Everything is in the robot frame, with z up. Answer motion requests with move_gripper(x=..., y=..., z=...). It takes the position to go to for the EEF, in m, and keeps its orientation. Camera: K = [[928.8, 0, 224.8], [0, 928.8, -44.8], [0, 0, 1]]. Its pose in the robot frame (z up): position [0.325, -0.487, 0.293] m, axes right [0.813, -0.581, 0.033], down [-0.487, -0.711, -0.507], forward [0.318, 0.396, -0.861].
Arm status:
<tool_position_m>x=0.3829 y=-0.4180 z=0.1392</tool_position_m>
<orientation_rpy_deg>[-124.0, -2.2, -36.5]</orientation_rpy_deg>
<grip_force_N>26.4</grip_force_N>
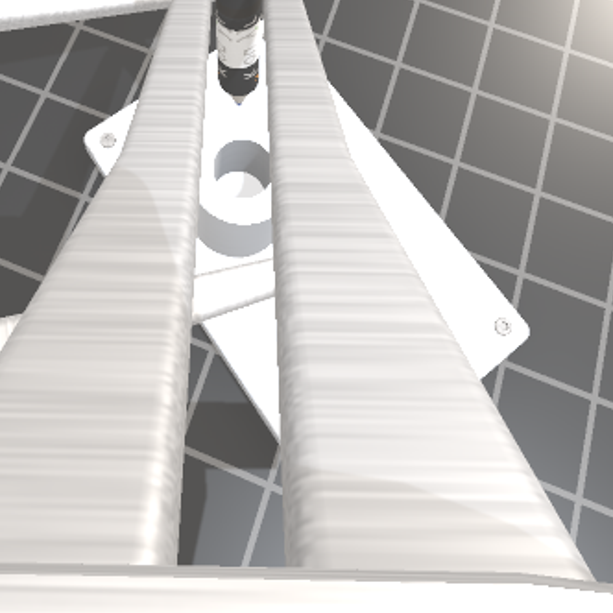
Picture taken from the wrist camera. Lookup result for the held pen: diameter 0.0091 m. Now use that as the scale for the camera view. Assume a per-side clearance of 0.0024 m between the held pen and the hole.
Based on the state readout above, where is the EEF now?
x=0.3829 y=-0.4180 z=0.1392
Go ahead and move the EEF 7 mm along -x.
move_gripper(x=0.3759, y=-0.4180, z=0.1392)
